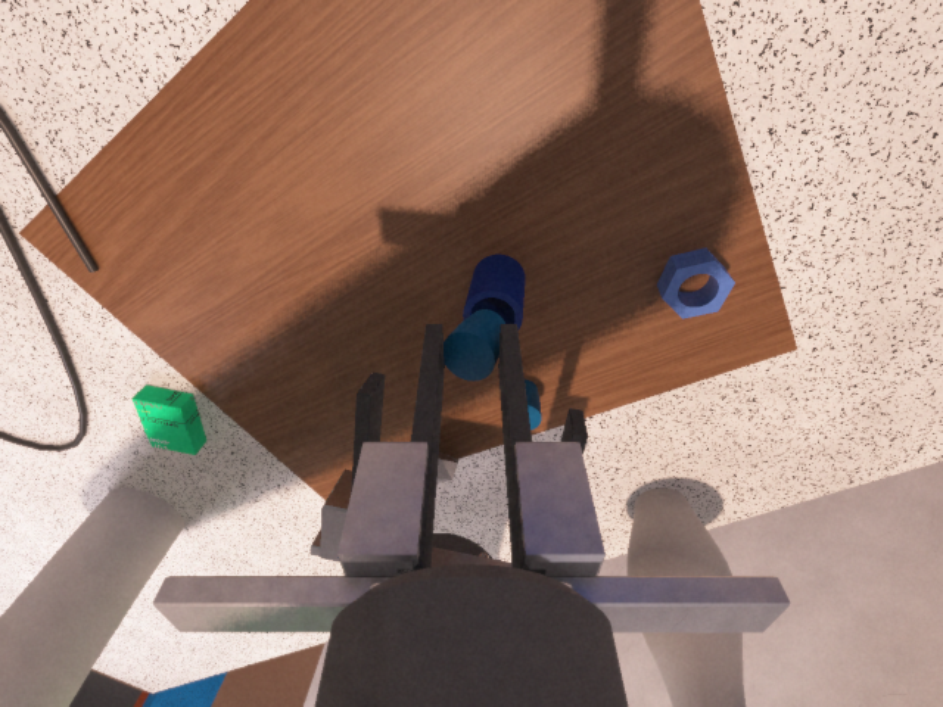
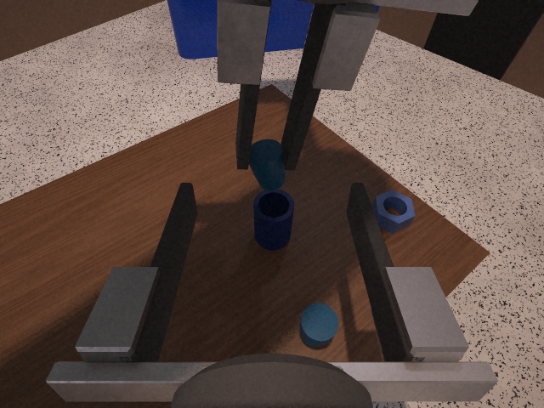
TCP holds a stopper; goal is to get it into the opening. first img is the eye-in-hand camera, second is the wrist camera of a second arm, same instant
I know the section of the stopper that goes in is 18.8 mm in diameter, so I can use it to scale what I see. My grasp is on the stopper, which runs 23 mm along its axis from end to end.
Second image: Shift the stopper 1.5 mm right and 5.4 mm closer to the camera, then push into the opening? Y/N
No. Swing the stopper's tail end 13° right and 3° closer to the camera, pivoting on its leading end. Then make that move, and guide it straight in.
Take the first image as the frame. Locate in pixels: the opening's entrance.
[492, 317]
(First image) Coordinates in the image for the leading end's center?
[487, 327]
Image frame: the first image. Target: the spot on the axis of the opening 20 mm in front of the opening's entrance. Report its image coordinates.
[488, 344]
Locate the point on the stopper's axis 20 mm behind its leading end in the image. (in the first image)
[470, 352]
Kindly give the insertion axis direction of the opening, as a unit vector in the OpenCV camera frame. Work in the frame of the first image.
[0.12, -0.59, 0.80]
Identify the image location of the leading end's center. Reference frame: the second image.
[272, 180]
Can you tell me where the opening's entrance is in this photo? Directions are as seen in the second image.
[273, 204]
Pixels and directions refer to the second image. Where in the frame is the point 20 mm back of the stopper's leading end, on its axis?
[265, 155]
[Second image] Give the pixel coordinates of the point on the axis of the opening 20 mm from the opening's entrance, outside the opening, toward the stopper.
[274, 183]
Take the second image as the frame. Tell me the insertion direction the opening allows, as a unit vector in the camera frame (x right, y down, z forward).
[-0.02, 0.59, 0.80]
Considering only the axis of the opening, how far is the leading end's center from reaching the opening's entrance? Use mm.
16.3 mm
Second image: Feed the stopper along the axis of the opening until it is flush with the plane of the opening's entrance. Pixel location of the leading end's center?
[271, 197]
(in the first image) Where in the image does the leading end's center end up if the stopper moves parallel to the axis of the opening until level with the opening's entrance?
[491, 306]
